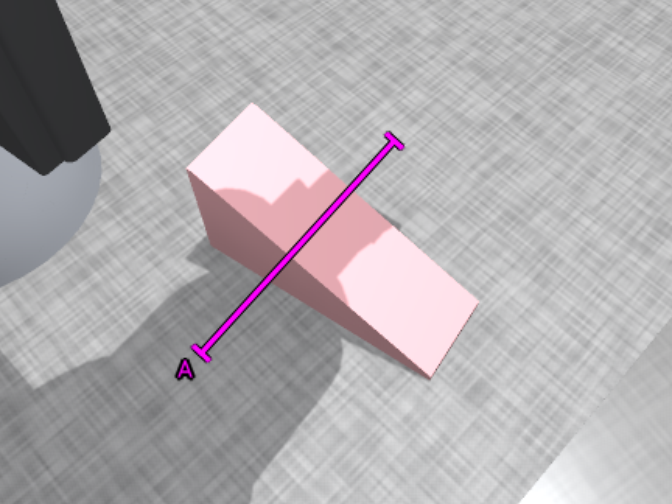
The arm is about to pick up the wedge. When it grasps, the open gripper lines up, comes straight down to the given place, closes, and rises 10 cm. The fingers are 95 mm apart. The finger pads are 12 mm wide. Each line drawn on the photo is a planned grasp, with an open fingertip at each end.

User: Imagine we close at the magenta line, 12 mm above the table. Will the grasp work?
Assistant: Yes.
